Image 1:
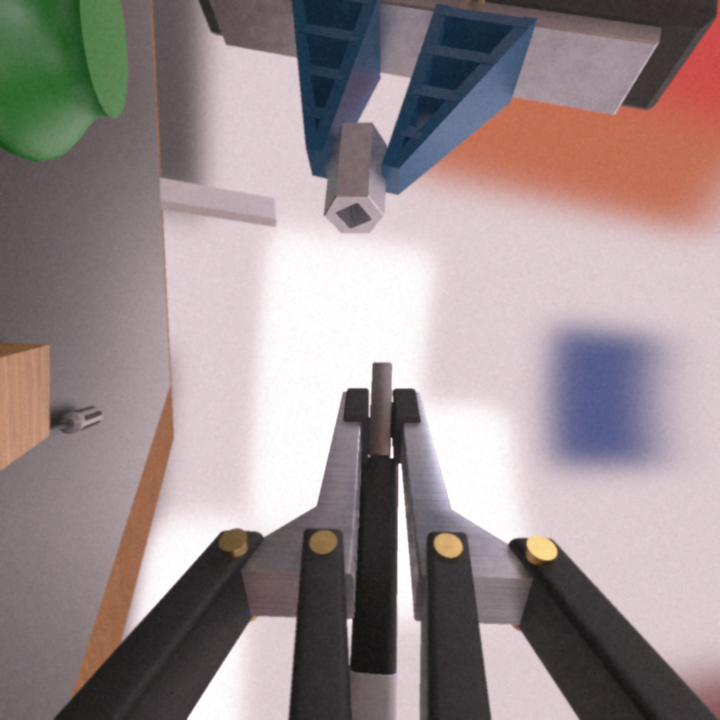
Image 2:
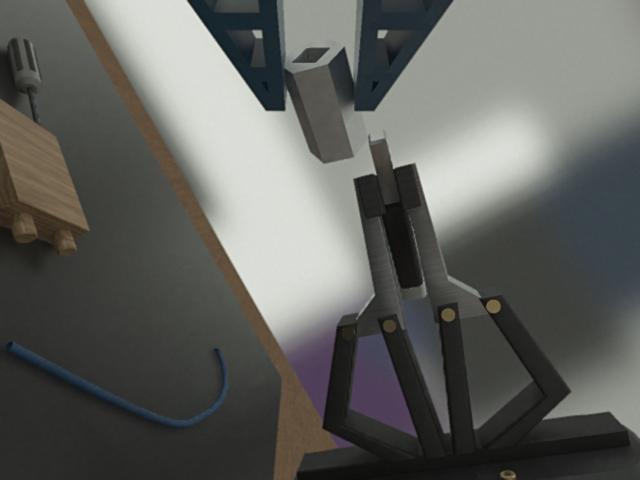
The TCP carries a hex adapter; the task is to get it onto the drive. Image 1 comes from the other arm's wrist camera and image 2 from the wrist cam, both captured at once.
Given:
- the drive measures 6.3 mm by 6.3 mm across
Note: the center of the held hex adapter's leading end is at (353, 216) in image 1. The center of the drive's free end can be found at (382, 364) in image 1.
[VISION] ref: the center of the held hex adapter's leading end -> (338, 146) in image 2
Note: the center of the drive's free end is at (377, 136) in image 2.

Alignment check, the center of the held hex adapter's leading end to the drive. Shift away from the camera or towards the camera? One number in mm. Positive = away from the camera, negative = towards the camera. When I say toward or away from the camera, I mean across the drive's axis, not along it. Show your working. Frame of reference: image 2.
Image 2: leading end at (338, 146), drive at (377, 136)
Image 1: leading end at (353, 216), drive at (382, 364)
Let g be the gap along the axis, d the offset away from image 2's camera, and s the offset to the right in image 2
s ≈ -11.4 mm
In image 2 it looks 0.0 mm out along the axis: 0.84 g + 0.54 d + 0.02 s = 0.0
In image 1 it looks 36.4 mm out along the axis: 0.93 g - 0.37 d - 0.03 s = 36.4
Solving: g = 24.1 mm, d = -37.0 mm
Answer: 37.0
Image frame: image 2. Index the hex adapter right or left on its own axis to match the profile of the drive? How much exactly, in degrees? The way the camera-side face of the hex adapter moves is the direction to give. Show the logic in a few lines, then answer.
Across its leading end, its midline runs from (317, 143) to (361, 148)
Matched to the drive, that would run from (314, 152) to (364, 140)
So it's rolled about 30° left
Answer: 30 deg right
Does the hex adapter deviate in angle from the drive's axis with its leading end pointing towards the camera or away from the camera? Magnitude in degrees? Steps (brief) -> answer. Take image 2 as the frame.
If it were straight, the hex adapter would be seen about 57° from end-on
It's seen about 57° from end-on
Its back end leans 57 - 57 = 0°
Answer: 0 deg
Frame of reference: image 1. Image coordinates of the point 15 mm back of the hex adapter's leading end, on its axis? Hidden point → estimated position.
(357, 171)
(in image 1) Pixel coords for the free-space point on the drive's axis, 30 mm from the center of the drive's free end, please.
(384, 282)
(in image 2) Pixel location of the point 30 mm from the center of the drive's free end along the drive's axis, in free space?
(357, 52)
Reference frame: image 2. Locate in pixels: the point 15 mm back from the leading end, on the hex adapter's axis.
(322, 93)
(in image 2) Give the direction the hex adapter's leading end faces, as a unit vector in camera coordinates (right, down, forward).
[0.28, 0.68, 0.68]
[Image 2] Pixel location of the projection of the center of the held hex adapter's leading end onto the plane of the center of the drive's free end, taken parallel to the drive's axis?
(359, 214)
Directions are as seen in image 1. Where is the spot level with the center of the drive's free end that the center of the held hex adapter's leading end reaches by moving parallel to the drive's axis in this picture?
(347, 300)
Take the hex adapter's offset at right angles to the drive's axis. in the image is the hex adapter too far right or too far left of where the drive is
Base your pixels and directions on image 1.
too far left
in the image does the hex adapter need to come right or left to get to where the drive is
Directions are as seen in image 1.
right
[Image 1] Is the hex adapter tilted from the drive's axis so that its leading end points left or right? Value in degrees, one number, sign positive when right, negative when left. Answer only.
0
